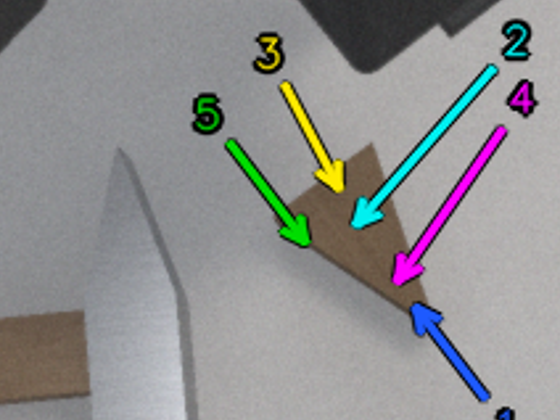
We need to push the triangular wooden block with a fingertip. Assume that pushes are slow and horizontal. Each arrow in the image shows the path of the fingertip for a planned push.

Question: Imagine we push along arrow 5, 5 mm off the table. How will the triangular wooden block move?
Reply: It slides, and turns counterclockwise by about 30° (seen from above).
